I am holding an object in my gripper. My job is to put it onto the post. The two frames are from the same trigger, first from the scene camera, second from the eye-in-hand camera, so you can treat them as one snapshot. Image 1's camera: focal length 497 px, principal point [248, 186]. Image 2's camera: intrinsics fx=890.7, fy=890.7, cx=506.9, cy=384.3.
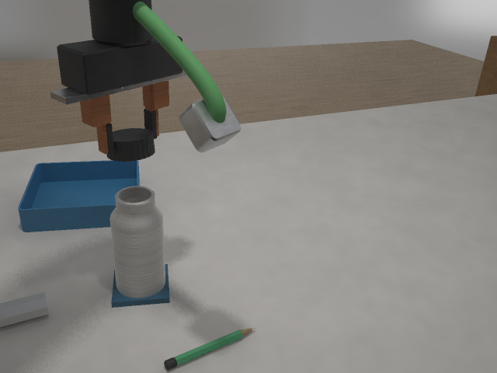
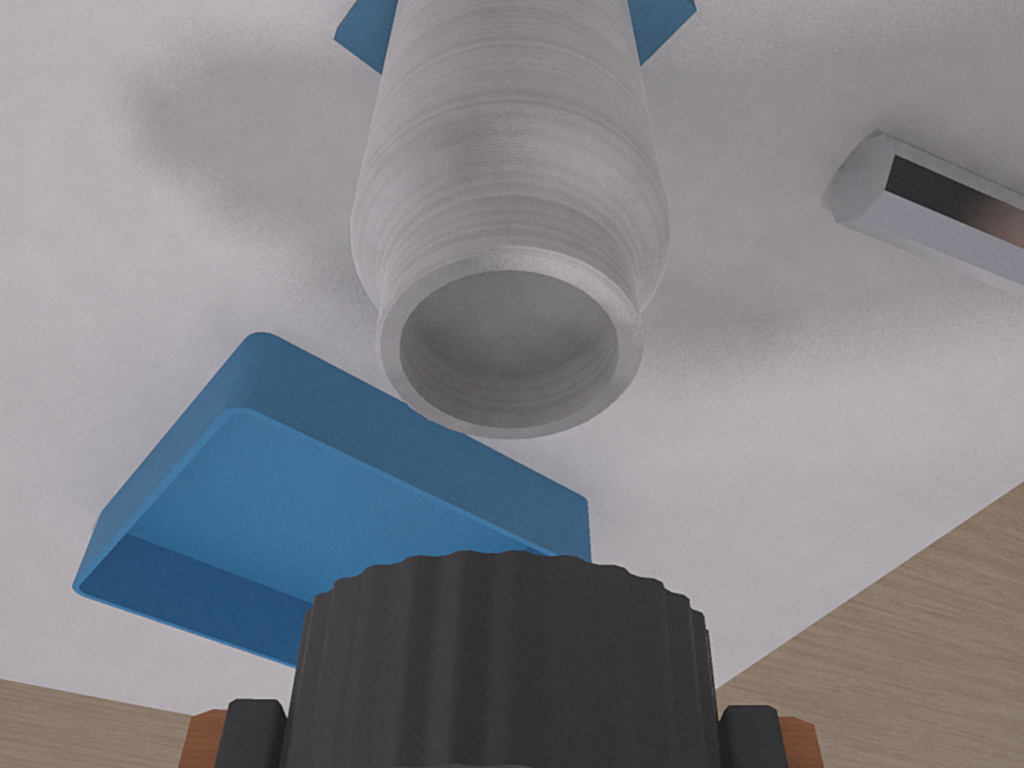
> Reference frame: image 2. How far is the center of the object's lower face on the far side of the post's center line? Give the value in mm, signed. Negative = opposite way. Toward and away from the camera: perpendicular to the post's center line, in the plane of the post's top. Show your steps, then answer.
Image 2: leading end at [505, 639], post at [509, 356]
Image 1: leading end at [131, 153], post at [135, 194]
Let g be the gap along the axis, d the offset away from image 2's camera, and s the offset to the right in image 2
s ≈ 0.0 mm
In image 2 it looks 31.6 mm out along the axis: 0.7 g + 0.72 d = 31.6
In image 1 it looks -1.1 mm across the axis (right is positive): -0.6 d - 0.8 s = -1.1
Solving: g = 43.3 mm, d = 1.8 mm
So: 1.8
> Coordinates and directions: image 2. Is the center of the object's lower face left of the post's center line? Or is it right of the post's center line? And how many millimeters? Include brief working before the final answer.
Leading end at [505, 639], post at [509, 356]
Gap along the axis ≈ 43.2 mm
Pushed straight on, it lands at [508, 365]
Its miss has a component of 0.2 px left
Scale that way ≈ 6.94 px/mm
Offset = 0.2 / 6.94 = 0.0 mm
So: 0.0 mm
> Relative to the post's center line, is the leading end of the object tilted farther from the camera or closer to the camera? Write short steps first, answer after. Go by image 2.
If it were straight, the object would be seen about 62° from end-on
It's seen about 69° from end-on
Its rear end leans 69 - 62 = 7° farther from the camera, so its leading end points closer to the camera
So: closer
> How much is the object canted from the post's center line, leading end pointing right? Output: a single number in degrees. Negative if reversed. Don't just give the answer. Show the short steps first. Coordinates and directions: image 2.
Leading end at [505, 639]
10 mm back along its center line: [503, 732]
If it were straight, that would be at [504, 728]
The difference has a component of 1.8 px left
At about 9.61 px/mm, that's 1.8 / 9.61 = 0.2 mm
Its rear end leans asin(0.2 / 10) = 1° that way, so its leading end points right
So: 1
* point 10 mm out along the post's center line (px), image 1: [134, 185]
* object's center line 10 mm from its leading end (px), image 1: [129, 143]
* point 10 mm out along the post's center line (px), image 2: [508, 407]
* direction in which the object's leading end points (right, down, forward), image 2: [0.03, -0.80, 0.60]
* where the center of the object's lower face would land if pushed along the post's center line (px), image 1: [134, 194]
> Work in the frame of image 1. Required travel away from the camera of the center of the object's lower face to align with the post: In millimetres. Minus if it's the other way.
-1.6
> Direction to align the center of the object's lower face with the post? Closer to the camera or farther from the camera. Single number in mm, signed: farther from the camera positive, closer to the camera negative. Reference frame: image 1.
-1.6
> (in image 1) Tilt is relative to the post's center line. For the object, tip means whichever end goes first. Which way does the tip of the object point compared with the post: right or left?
Right
